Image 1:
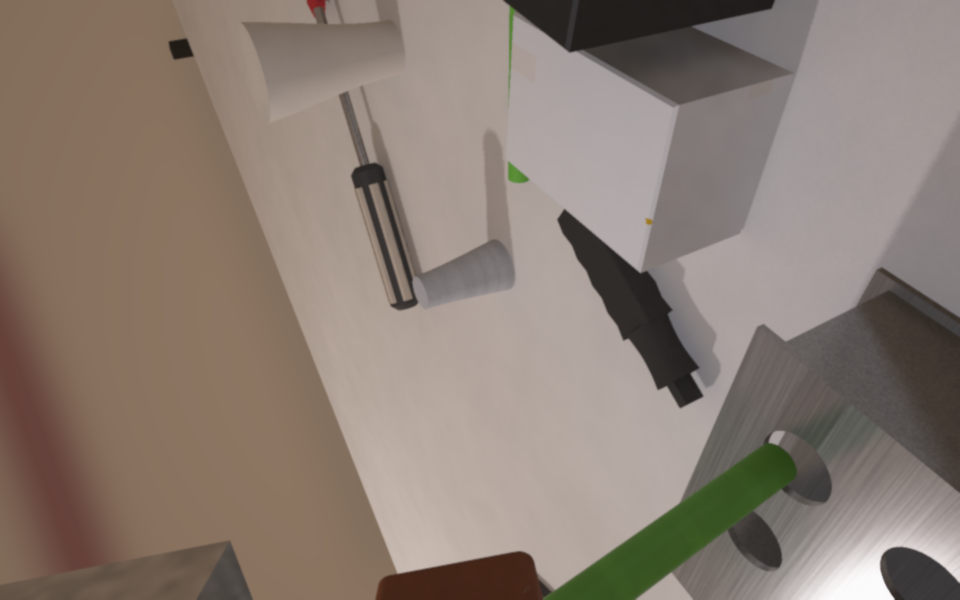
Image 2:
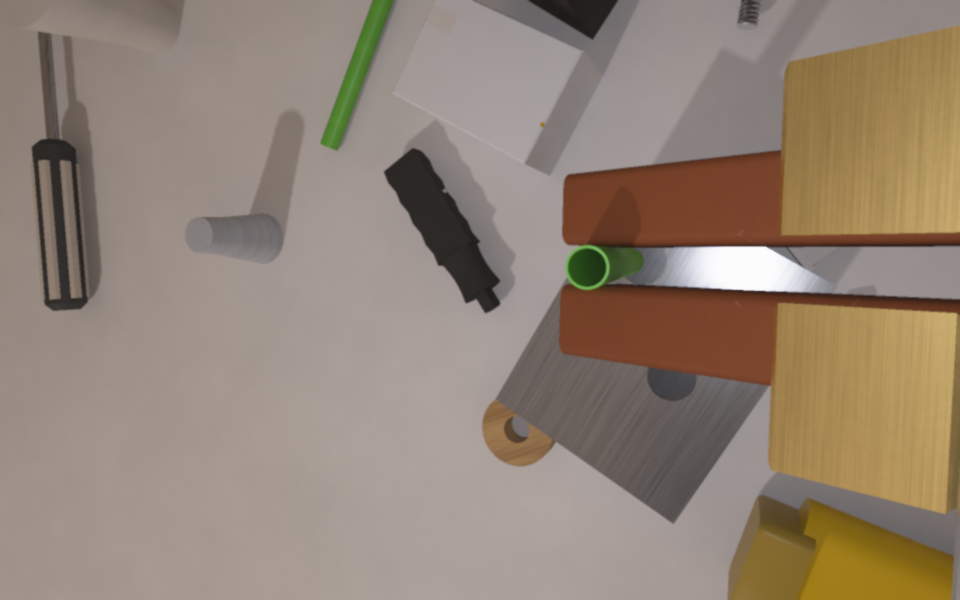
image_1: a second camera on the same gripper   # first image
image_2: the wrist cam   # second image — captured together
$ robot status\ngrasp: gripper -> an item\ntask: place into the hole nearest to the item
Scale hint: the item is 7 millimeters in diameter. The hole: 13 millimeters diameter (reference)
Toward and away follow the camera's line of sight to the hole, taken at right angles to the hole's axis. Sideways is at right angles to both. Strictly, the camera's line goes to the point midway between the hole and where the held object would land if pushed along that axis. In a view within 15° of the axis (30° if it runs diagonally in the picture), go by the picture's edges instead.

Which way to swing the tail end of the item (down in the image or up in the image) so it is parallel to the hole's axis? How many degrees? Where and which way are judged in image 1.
up, 4 deg
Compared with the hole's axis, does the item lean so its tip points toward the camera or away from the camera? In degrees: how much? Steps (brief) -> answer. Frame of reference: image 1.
Tip at (777, 462)
30 mm back along its center line: (648, 556)
If it were straight, that would be at (638, 545)
The difference has a component of 3.0 px toward the camera
At about 2.95 px/mm, that's 3.0 / 2.95 = 1.0 mm
Its tail end leans asin(1.0 / 30) = 2° that way, so its tip points away from the camera
So: away, 2 deg
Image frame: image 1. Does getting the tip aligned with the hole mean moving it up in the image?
no
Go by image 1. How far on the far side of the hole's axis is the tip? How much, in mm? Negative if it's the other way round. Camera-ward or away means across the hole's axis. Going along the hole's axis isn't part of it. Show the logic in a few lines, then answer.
Tip at (777, 462), hole at (795, 468)
Gap along the axis ≈ 0.4 mm
Pushed straight in, it lands at (779, 461)
Its miss has a component of 8.9 px away from the camera
Scale that way ≈ 3.9 px/mm
Offset = 8.9 / 3.9 = 2.3 mm
So: 2.3
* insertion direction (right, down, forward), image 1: [0.86, -0.32, 0.39]
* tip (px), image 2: (630, 261)
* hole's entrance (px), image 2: (642, 261)
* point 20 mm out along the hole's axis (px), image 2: (631, 260)
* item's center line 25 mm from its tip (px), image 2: (621, 262)
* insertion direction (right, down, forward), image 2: [0.36, -0.04, 0.93]
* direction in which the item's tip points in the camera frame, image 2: [0.30, -0.06, 0.95]
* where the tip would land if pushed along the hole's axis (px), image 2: (630, 261)
